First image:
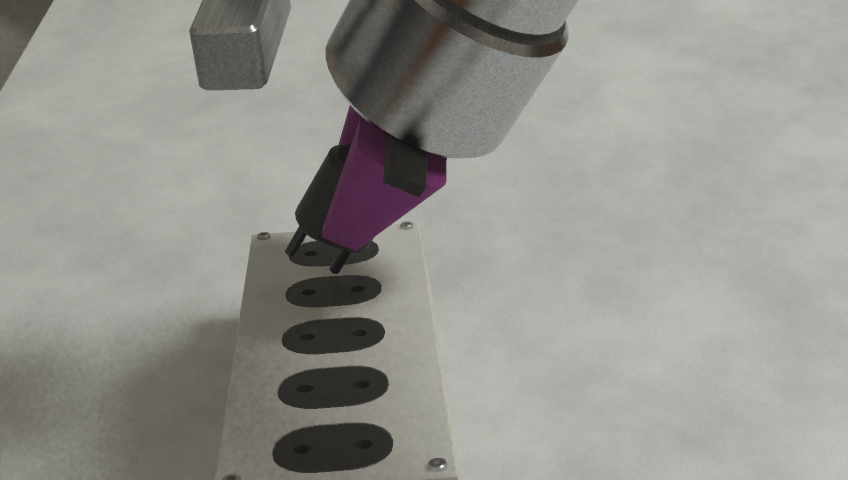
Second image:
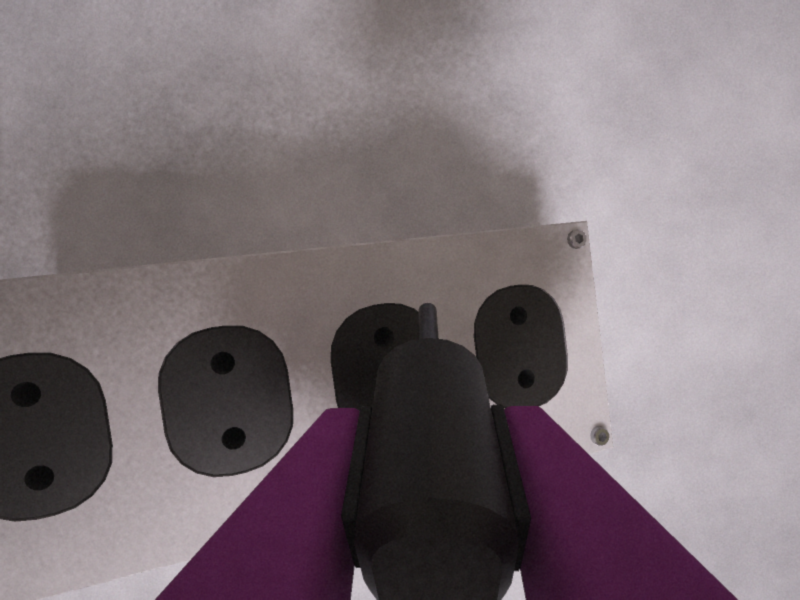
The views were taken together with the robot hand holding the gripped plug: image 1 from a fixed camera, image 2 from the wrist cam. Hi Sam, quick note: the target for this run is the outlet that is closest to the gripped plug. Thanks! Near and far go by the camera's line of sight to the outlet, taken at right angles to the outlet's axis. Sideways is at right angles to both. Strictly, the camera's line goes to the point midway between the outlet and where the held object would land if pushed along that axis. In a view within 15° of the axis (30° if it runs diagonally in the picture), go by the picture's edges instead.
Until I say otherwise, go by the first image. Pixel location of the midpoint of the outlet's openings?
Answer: [333, 290]
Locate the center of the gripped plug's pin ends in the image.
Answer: [311, 262]
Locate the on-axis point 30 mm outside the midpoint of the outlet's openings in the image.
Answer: [327, 218]
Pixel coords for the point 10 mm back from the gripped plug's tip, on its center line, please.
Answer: [322, 244]
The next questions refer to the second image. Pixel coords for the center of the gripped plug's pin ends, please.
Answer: [428, 340]
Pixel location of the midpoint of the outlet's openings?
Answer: [388, 371]
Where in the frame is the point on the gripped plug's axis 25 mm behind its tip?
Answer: [431, 418]
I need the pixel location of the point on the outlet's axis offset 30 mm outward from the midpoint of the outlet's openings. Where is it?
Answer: [418, 400]
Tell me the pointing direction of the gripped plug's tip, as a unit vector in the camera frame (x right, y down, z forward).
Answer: [0.05, -0.52, 0.85]
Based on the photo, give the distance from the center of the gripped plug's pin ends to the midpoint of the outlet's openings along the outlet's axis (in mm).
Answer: 8.6
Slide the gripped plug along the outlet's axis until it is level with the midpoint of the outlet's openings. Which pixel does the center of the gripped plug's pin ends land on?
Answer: [419, 337]
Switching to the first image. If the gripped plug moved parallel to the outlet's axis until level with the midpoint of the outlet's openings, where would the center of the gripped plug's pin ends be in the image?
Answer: [313, 282]
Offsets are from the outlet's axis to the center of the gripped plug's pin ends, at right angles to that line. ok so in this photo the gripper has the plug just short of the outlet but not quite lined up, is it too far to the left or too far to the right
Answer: too far to the left
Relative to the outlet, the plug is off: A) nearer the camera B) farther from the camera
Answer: B
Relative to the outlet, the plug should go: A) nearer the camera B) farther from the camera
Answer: A
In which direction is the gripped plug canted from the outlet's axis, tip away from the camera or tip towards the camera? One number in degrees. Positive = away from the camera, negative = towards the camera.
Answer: +22
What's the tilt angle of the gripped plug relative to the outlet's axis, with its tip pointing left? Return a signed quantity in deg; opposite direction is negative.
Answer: +28
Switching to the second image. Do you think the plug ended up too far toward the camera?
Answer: No
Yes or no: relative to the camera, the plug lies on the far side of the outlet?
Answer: Yes
